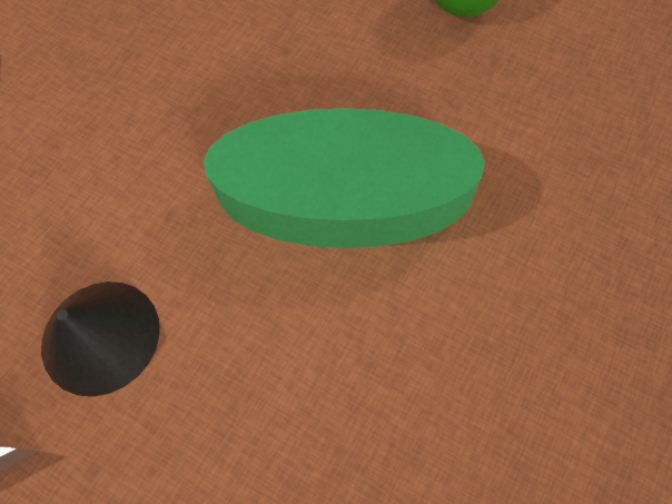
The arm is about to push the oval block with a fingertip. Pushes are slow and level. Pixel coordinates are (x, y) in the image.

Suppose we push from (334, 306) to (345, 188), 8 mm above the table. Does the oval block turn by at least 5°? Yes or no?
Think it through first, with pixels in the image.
In the image, it goes mostly up.
The center of mass is at (344, 179). Projected to the push's height, it's at (345, 188).
The push's line passes through the center of mass.
Pushing up, through the center of mass, slides it with almost no turn.
Answer: No
